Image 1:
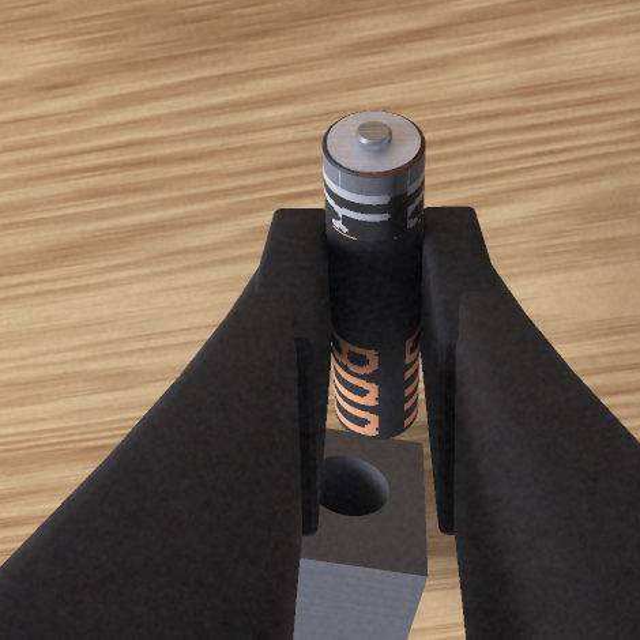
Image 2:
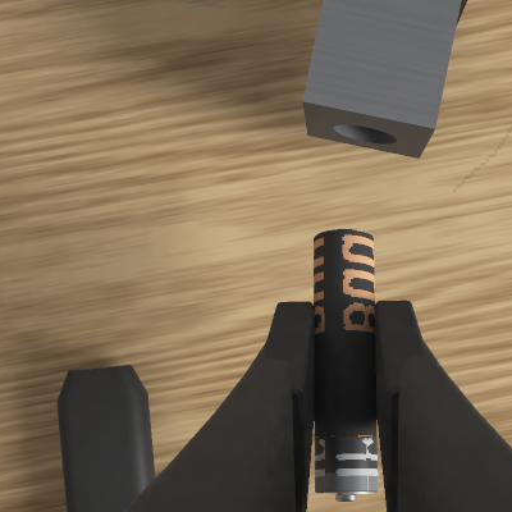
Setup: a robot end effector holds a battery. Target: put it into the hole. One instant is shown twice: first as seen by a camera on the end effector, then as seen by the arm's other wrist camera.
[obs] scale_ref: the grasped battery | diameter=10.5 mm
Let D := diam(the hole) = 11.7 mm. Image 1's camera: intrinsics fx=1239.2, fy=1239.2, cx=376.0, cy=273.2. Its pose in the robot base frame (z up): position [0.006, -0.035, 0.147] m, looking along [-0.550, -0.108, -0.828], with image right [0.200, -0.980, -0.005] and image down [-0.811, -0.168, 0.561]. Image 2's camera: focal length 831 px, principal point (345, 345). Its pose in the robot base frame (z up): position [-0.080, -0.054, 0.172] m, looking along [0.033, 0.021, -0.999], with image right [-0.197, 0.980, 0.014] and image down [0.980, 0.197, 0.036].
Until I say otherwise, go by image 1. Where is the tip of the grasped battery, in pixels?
(376, 408)
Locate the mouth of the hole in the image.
(347, 485)
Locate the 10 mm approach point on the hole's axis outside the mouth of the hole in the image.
(361, 431)
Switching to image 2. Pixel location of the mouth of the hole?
(365, 134)
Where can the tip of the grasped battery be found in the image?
(343, 237)
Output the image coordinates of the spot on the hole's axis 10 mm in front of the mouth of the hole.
(354, 189)
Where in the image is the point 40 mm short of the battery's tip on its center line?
(346, 469)
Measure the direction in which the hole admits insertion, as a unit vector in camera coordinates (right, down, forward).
[0.20, -0.98, -0.03]
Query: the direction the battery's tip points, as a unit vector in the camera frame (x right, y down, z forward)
[-0.01, -0.98, 0.18]
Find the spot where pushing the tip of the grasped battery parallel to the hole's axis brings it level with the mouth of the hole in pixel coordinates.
(365, 127)
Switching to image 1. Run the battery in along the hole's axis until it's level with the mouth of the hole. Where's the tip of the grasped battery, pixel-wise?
(348, 516)
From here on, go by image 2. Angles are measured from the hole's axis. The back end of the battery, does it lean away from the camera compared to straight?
No
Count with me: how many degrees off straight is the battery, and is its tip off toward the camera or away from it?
13 degrees, away from the camera.
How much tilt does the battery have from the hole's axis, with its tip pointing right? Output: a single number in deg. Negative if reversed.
-12
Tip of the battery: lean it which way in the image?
Right
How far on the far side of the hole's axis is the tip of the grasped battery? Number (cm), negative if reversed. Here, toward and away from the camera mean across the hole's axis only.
-0.60
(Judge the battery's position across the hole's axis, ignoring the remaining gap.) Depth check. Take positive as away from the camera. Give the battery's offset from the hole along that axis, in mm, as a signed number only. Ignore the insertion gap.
-6.0
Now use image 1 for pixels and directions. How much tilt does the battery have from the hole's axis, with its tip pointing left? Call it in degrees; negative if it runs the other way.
-10
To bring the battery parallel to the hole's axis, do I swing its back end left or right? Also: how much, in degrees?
right, 10 deg
